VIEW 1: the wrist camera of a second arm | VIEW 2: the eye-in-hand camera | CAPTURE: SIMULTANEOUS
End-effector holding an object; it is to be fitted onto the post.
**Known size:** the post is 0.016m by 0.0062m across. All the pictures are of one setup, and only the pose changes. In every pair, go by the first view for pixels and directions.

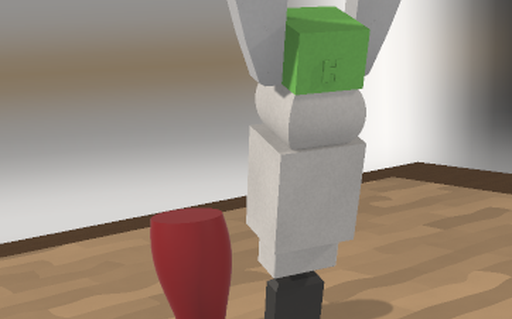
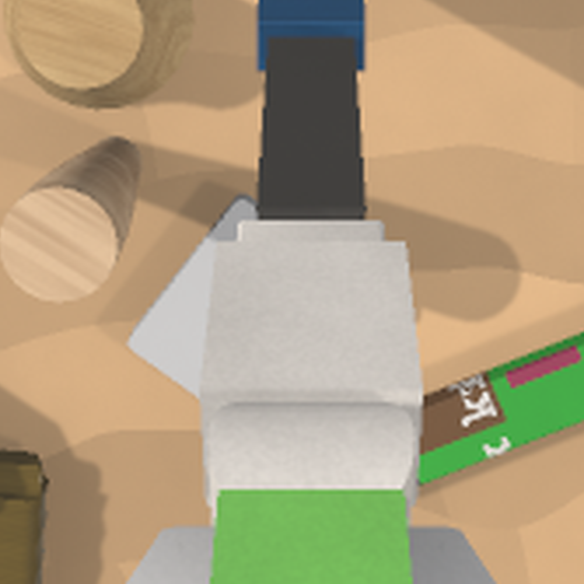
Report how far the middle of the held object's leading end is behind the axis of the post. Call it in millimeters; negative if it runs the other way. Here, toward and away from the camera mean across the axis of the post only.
0

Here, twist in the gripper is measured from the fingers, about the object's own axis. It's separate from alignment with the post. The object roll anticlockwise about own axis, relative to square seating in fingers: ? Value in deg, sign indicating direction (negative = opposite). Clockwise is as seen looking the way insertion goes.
0.0

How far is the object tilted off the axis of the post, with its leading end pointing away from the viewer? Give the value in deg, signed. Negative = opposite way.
0.0

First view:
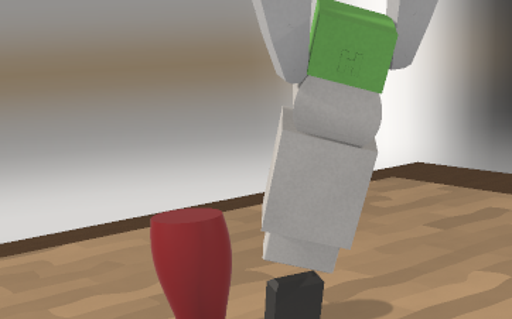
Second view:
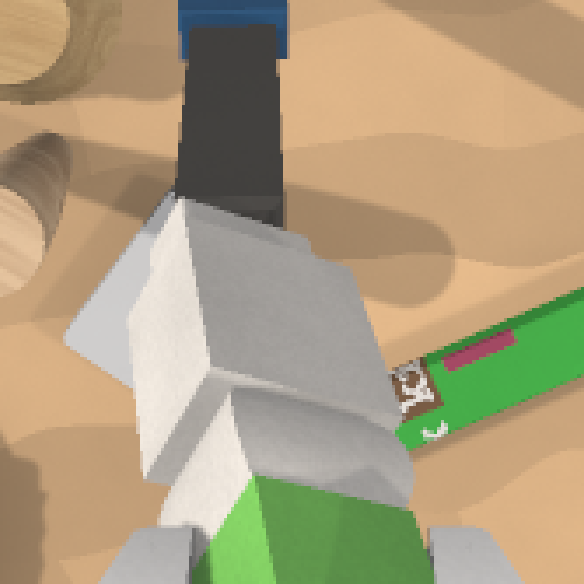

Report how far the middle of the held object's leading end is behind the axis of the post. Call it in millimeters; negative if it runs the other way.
0

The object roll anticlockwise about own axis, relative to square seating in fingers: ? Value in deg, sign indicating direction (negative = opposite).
-28.0

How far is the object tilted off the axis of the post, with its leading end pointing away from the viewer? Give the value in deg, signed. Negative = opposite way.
-3.3

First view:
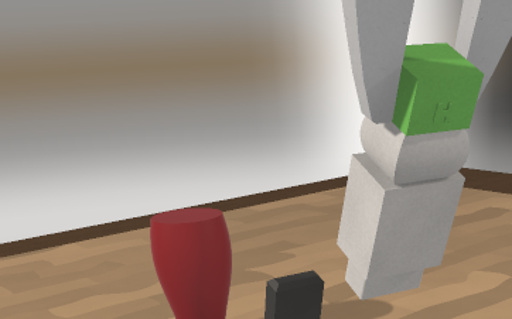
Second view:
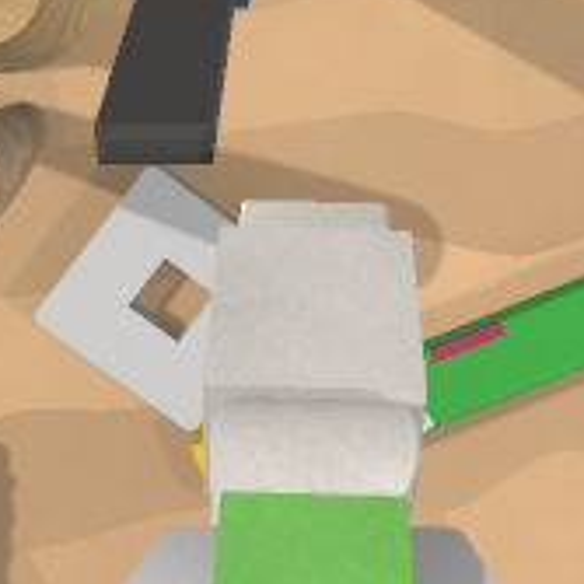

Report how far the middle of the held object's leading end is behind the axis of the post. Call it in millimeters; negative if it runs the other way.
2

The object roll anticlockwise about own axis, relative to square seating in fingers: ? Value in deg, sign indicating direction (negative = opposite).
-1.6

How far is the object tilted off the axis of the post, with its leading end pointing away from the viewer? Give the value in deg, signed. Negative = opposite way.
4.3

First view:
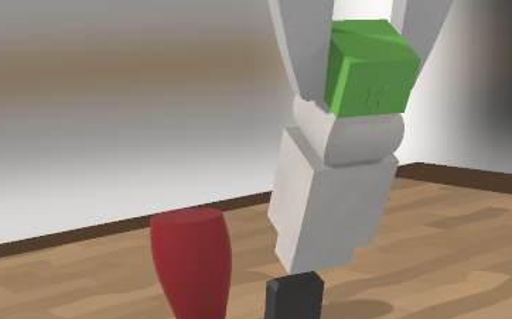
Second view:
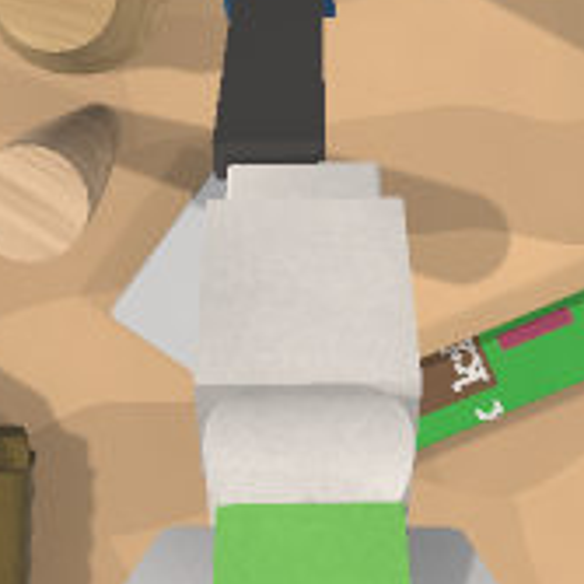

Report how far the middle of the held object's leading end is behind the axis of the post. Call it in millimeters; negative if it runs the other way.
2

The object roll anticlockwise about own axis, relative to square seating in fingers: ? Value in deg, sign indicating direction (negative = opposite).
-0.1

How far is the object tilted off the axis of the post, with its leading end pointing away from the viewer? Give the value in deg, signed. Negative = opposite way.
9.7

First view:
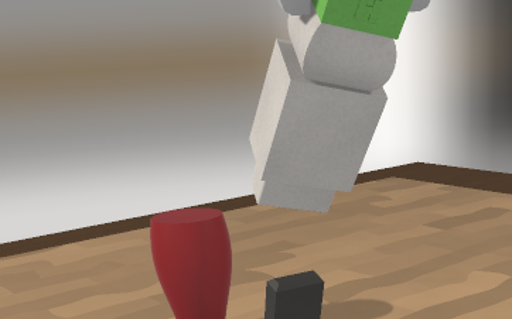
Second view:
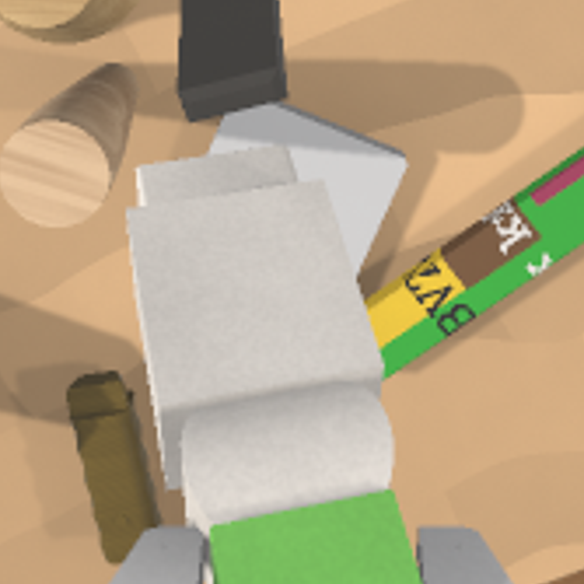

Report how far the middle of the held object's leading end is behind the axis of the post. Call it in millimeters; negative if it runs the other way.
2

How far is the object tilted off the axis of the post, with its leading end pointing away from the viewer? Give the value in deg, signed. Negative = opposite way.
7.9
